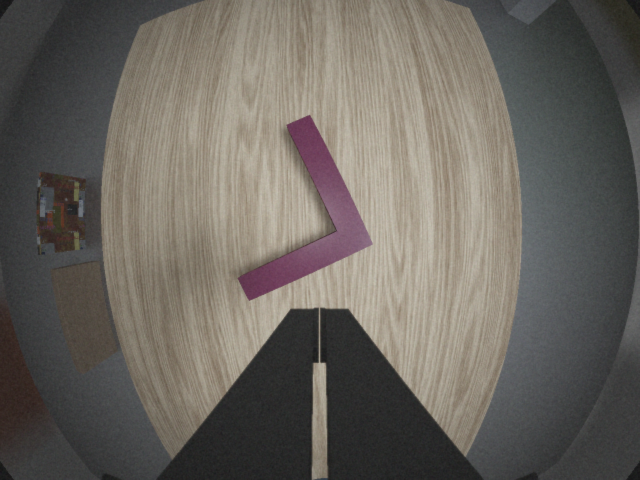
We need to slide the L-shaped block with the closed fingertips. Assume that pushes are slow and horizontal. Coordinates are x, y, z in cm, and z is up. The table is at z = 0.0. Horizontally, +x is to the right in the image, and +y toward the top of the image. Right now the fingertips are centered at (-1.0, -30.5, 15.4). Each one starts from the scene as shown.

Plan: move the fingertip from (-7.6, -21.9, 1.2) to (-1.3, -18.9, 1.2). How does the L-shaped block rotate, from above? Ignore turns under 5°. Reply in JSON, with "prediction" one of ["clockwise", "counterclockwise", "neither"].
{"prediction": "clockwise"}

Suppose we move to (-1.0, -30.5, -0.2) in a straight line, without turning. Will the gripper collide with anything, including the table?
Yes.

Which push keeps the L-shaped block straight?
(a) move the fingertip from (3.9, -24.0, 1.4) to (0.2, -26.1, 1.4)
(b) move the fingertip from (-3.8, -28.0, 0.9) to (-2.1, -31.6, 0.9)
(a)

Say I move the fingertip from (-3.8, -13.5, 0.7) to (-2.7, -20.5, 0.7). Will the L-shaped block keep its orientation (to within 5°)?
Yes.

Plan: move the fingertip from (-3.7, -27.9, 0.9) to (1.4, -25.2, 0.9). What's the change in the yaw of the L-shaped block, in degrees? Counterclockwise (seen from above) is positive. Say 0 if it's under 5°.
0

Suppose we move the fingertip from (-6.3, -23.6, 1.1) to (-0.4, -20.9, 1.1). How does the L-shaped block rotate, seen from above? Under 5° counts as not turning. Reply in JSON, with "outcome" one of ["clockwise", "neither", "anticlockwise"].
{"outcome": "clockwise"}

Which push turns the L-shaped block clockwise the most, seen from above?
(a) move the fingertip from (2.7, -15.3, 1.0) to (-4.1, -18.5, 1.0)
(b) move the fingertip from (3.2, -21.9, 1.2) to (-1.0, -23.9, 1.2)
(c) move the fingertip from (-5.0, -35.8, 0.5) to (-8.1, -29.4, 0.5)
(c)

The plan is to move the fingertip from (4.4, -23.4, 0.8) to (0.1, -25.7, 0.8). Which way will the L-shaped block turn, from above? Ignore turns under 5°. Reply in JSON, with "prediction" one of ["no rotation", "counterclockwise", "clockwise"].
{"prediction": "no rotation"}

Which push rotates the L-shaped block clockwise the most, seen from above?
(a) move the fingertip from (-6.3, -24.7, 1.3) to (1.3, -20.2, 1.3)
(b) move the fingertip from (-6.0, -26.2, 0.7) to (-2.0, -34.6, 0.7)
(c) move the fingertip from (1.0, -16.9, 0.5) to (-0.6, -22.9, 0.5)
(a)
